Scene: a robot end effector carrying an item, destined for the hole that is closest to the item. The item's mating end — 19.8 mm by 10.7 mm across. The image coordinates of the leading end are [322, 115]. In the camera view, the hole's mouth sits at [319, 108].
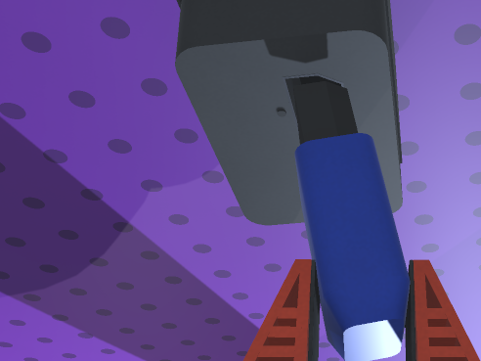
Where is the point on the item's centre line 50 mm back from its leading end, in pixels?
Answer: [370, 329]

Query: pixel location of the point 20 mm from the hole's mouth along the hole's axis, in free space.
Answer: [320, 184]

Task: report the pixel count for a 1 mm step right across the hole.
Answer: 4.5

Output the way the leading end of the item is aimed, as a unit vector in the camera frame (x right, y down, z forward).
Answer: [-0.20, -0.88, 0.42]

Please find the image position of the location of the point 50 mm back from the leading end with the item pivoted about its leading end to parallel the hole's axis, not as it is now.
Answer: [325, 335]

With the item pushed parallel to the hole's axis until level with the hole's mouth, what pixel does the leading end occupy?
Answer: [321, 86]

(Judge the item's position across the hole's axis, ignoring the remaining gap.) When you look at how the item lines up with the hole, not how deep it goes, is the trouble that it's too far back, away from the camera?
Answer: No

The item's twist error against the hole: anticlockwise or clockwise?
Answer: The twist error is clockwise.

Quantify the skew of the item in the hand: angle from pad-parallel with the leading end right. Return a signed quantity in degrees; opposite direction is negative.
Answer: -11

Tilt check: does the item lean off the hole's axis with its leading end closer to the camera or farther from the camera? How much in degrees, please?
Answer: Farther, 1°

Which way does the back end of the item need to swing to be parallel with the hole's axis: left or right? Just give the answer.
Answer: Left

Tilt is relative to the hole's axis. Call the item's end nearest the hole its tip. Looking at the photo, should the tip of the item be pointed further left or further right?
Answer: It should be pointed further right.

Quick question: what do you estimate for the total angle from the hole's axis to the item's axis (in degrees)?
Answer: 9°
